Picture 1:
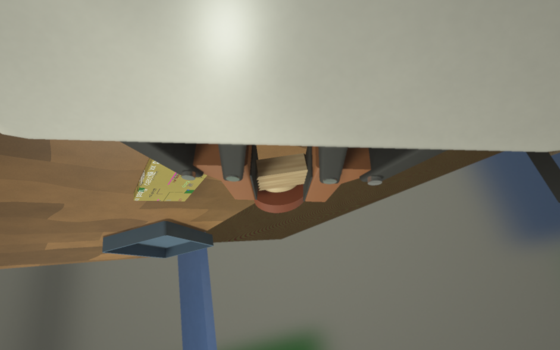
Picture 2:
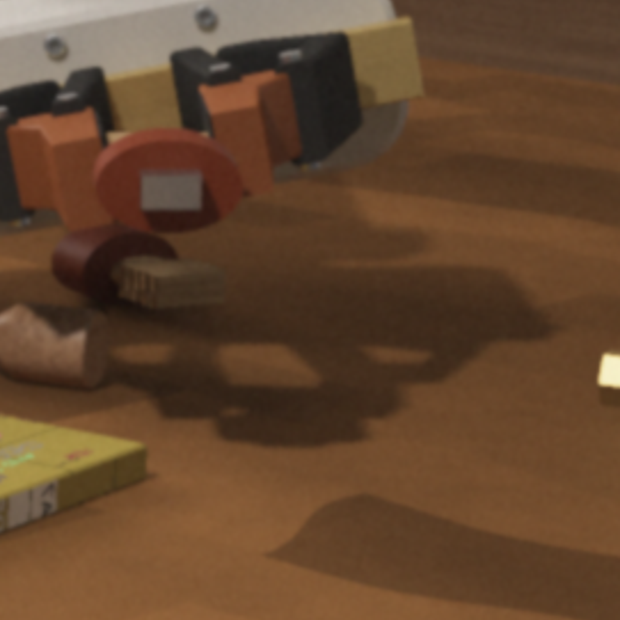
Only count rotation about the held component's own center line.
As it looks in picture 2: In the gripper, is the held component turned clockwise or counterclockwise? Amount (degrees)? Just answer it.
clockwise, 11°
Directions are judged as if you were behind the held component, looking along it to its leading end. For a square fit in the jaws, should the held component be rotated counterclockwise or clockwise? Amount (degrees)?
clockwise, 11°
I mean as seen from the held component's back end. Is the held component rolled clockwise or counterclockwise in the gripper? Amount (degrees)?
counterclockwise, 11°
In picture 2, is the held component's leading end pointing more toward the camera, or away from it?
toward
